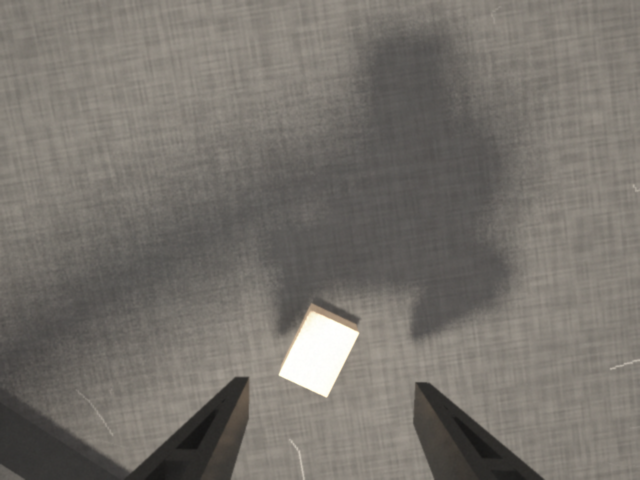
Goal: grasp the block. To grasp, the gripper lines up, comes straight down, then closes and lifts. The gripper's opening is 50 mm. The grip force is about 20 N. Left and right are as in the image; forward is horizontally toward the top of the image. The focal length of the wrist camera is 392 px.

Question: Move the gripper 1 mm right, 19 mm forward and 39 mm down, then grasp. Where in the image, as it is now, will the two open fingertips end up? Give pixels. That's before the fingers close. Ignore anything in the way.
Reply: (267, 303) and (393, 307)

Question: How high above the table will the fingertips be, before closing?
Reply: 5 mm

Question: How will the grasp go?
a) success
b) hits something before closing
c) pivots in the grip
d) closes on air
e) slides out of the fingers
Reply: e

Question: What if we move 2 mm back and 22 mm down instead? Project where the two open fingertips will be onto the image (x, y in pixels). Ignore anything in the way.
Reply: (260, 372) and (399, 377)

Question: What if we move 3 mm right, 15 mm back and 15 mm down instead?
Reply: (266, 417) and (411, 421)
